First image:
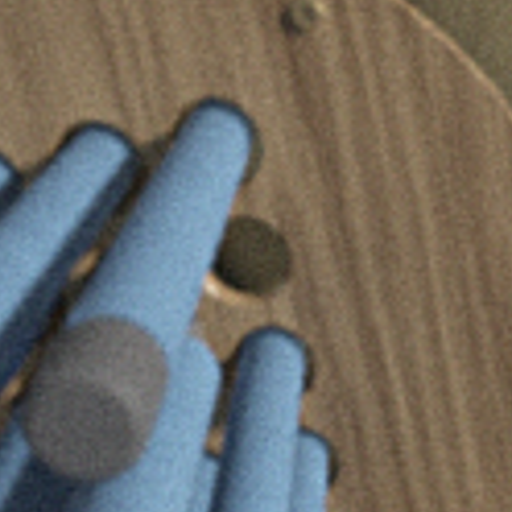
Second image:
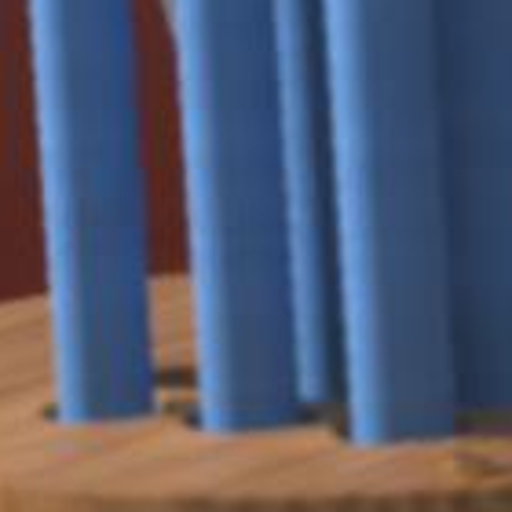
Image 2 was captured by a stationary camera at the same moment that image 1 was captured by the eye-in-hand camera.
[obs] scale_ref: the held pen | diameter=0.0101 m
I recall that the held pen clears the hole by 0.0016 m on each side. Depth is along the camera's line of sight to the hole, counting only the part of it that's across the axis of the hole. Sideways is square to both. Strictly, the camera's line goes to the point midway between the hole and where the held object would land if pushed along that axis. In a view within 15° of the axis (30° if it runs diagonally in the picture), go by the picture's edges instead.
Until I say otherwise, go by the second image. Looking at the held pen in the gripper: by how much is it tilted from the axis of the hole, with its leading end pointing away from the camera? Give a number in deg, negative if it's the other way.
0
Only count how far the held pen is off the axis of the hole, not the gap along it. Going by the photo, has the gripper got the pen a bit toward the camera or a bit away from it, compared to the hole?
A bit toward the camera, 4 mm.
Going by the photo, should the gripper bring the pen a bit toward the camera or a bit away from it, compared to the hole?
A bit away from the camera, 4 mm.
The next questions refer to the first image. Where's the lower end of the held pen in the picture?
(194, 316)
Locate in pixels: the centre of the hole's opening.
(243, 261)
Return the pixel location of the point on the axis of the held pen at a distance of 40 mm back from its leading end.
(151, 446)
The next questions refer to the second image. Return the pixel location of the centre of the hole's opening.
(202, 376)
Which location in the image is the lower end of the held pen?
(190, 81)
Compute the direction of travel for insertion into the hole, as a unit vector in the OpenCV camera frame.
[0.07, 0.99, 0.08]
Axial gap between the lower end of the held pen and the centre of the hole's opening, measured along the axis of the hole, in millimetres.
32 mm
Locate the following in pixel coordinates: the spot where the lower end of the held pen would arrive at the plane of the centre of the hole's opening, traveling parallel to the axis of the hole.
(210, 383)
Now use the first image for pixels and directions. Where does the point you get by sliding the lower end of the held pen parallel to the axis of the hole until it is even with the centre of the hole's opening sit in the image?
(218, 245)
